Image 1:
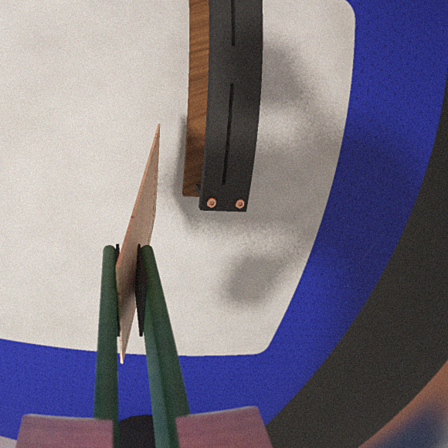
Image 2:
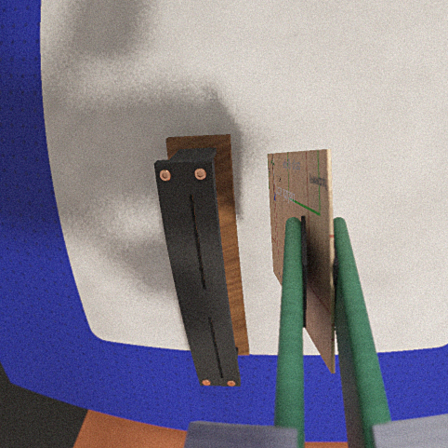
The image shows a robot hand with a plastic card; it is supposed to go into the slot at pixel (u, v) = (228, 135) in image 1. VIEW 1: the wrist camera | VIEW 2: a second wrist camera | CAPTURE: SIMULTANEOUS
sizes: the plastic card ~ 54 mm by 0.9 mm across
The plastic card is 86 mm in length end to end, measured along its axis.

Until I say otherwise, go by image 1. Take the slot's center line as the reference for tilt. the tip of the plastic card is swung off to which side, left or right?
right

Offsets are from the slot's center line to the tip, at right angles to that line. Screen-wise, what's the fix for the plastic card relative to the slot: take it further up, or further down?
Take it further up on the screen.

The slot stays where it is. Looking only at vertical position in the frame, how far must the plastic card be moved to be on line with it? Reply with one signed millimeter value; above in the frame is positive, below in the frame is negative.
+21 mm

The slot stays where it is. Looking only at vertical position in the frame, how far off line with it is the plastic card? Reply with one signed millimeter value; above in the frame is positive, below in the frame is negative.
-21 mm

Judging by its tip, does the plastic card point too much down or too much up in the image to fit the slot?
up

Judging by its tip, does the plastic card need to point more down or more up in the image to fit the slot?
down

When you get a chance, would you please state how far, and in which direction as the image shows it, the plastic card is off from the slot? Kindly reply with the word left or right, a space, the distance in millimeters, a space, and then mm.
left 38 mm
